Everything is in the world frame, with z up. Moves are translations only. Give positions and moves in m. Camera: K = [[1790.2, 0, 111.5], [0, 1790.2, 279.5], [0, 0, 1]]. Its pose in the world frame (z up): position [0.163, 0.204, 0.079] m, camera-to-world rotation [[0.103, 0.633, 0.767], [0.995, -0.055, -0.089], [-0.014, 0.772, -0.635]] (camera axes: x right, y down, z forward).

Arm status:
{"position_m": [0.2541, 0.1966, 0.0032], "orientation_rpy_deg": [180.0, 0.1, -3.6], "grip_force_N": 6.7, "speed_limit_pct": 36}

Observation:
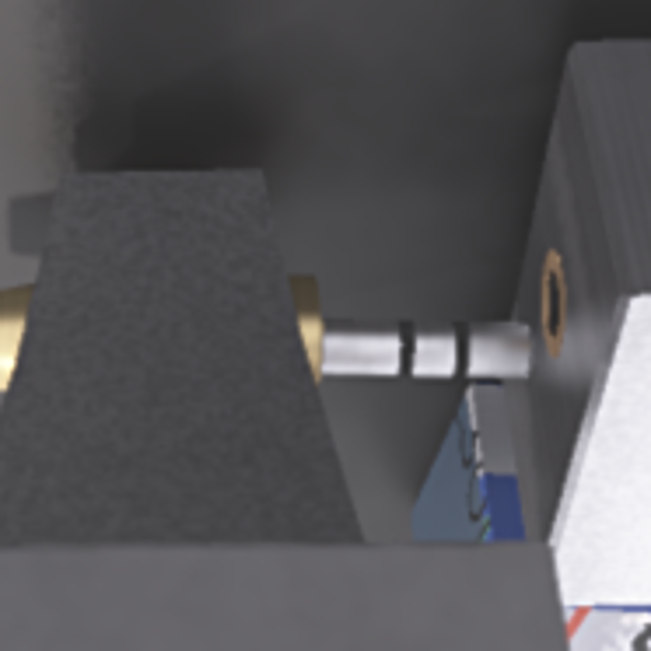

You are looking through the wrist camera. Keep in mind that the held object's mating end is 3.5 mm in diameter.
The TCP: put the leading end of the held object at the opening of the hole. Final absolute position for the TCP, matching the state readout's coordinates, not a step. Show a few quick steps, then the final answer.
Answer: Now at [0.2541, 0.1966, 0.0032]
Move by [-0.0066, 0.0006, 0.0015]
x: 0.2541 - 0.0066 = 0.2475
y: 0.1966 + 0.0006 = 0.1972
z: 0.0032 + 0.0015 = 0.0047
=> [0.2475, 0.1972, 0.0047]
